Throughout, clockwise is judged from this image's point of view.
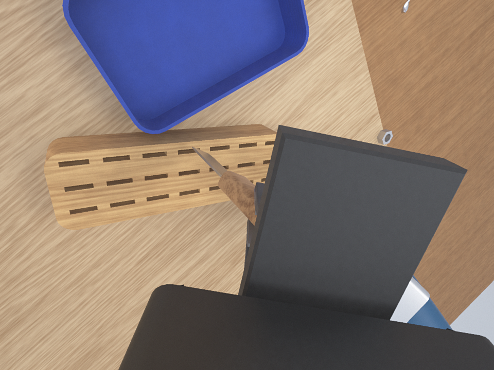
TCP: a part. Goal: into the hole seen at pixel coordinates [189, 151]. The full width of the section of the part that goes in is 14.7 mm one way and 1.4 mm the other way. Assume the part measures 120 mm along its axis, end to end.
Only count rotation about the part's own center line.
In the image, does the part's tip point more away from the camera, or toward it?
Away
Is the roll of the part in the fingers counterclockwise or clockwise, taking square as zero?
Clockwise
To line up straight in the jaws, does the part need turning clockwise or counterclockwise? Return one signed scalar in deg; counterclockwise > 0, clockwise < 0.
+21
